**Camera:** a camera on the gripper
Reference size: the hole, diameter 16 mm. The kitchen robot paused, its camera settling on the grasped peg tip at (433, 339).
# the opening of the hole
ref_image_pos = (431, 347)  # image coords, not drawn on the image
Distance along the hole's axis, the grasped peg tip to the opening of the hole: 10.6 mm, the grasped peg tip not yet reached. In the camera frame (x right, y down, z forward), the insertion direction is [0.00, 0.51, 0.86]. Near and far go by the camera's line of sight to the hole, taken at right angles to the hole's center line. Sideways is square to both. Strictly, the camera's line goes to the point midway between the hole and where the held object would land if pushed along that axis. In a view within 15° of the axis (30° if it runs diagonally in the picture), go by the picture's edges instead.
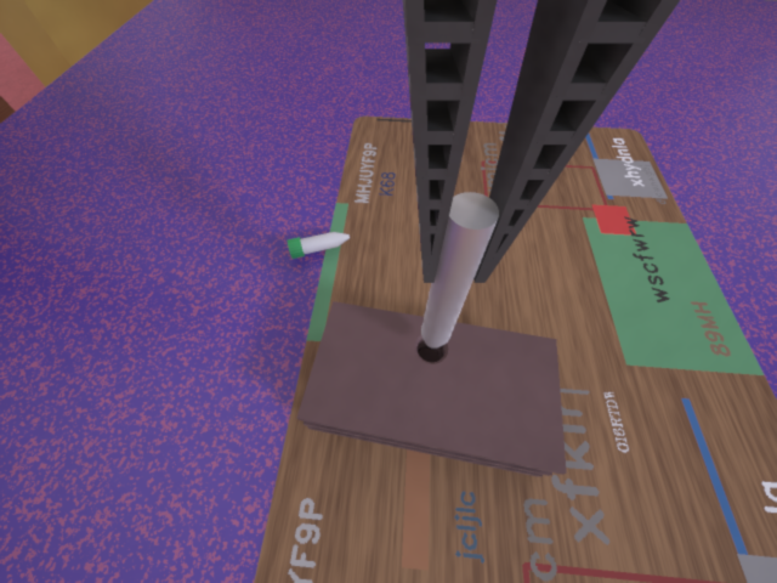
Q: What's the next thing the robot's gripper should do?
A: It's lined up and straight, so slide it straight in.
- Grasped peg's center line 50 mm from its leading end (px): (448, 290)
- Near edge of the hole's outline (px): (427, 360)
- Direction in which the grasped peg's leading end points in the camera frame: [0.01, 0.51, 0.86]
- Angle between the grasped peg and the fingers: 8 deg
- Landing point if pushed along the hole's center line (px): (431, 347)
